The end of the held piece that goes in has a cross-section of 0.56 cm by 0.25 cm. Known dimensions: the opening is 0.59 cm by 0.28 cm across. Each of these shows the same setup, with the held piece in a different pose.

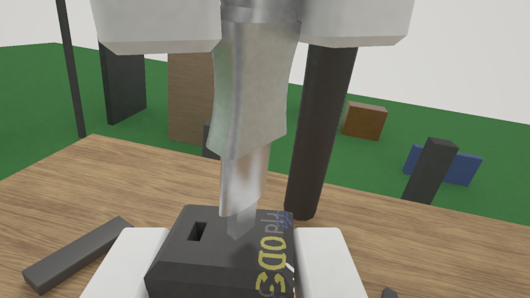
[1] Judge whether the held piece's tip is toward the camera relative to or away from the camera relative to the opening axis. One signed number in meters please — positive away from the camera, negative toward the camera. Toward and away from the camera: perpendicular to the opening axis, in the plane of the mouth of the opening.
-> -0.0049
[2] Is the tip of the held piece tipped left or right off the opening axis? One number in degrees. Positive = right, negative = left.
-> -4
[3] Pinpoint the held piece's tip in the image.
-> [240, 230]
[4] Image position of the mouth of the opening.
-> [197, 230]

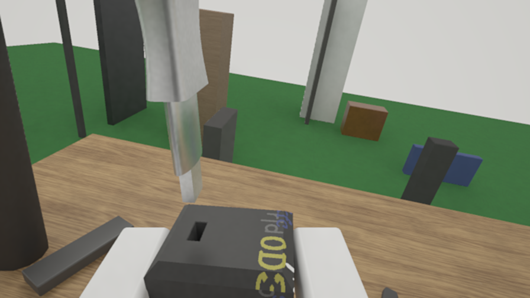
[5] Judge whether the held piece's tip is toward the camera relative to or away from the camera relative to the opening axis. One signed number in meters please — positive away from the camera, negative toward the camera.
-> 0.0000
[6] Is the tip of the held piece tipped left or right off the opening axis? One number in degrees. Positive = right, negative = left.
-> 0
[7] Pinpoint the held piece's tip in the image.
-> [193, 194]
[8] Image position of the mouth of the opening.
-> [197, 230]

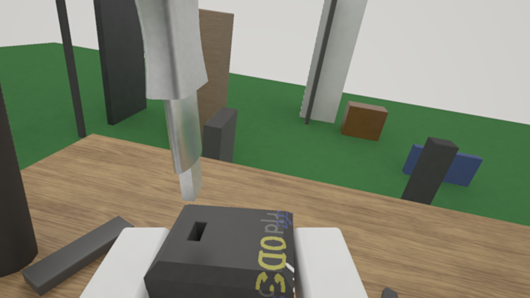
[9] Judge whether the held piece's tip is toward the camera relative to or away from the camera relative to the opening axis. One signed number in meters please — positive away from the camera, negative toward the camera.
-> 0.0000
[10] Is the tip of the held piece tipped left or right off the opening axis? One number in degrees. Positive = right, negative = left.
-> 0
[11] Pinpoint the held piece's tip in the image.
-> [193, 193]
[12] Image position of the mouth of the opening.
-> [197, 230]

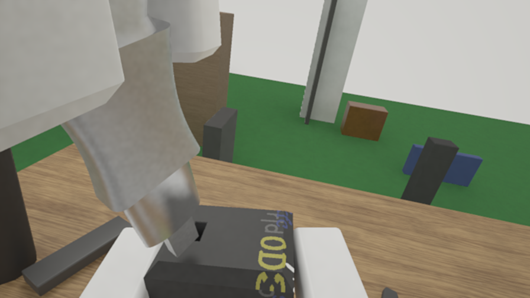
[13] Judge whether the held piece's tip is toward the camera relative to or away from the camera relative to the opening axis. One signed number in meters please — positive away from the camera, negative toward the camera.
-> -0.0060
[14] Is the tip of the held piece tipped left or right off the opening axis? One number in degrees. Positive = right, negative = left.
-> +7
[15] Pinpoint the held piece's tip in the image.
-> [184, 243]
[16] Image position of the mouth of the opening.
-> [197, 230]

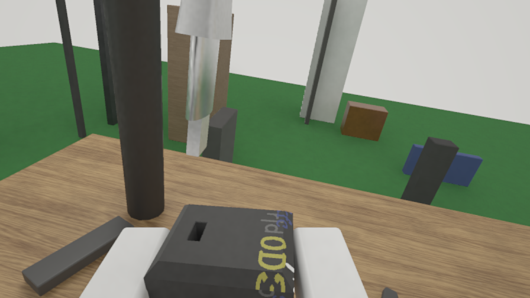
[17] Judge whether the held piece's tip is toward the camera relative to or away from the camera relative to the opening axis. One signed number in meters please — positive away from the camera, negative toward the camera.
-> +0.0026
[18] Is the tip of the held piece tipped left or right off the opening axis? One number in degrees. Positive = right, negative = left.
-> -10
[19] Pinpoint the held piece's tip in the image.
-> [196, 150]
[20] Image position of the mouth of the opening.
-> [197, 230]

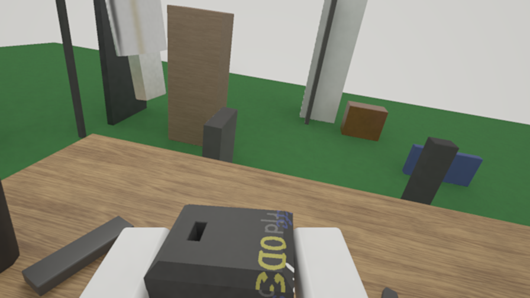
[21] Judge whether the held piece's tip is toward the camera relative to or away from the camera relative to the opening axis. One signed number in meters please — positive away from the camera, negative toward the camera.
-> +0.0072
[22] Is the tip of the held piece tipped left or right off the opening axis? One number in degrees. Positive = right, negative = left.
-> 0
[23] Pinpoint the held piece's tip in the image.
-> [151, 96]
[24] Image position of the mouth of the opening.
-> [197, 230]

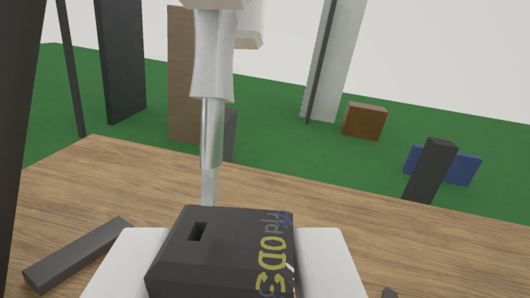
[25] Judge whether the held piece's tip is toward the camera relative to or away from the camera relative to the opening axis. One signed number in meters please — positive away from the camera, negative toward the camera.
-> +0.0006
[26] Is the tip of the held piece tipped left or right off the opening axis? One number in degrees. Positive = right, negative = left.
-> -7
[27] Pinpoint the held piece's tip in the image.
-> [210, 202]
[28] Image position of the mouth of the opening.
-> [197, 230]

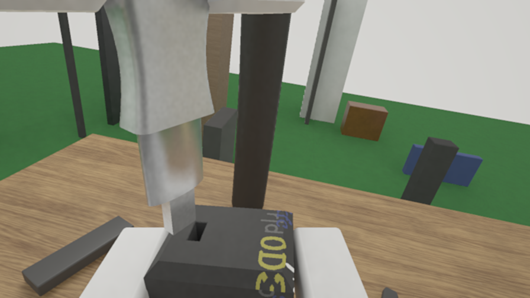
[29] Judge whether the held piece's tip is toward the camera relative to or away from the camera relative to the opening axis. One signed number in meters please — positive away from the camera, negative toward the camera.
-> -0.0051
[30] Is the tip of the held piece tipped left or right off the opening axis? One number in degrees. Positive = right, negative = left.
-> -3
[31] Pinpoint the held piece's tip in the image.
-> [180, 224]
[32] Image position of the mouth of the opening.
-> [197, 230]
